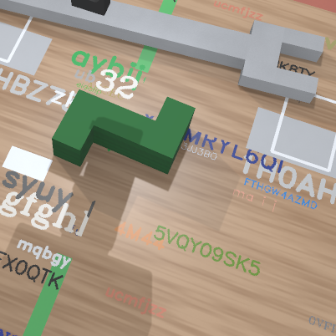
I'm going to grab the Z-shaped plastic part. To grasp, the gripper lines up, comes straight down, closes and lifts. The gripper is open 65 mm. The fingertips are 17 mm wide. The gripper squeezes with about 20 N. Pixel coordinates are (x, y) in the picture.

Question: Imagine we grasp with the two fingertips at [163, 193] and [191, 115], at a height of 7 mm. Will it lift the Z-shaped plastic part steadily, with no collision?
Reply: Yes
